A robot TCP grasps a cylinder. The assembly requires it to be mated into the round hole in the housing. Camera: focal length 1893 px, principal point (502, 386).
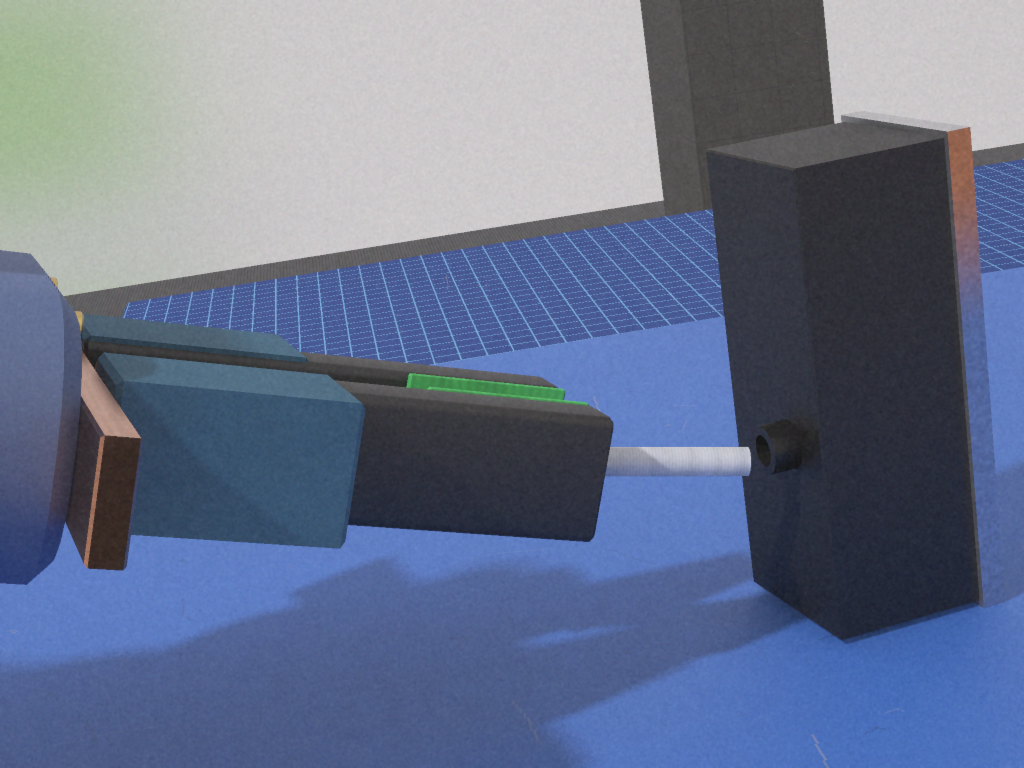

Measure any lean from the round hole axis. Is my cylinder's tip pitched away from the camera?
No.
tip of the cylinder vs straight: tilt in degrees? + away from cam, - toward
-9.6°
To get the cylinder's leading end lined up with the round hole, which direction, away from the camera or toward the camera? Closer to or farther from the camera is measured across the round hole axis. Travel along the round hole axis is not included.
Away
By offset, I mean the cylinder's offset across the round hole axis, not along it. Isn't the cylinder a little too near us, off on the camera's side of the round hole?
Yes
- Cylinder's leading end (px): (747, 461)
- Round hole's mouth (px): (763, 450)
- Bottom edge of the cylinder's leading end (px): (747, 476)
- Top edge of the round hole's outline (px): (759, 435)
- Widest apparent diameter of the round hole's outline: 32 px
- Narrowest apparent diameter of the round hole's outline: 13 px
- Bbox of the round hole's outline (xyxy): [755, 435, 770, 466]
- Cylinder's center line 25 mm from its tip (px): (613, 461)
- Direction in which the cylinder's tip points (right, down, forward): [0.99, 0.00, 0.11]
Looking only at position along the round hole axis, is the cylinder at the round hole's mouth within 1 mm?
No
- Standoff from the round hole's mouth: 4.7 mm
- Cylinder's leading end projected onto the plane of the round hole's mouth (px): (770, 455)
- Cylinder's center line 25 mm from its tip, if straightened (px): (623, 492)
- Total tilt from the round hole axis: 16.7 deg
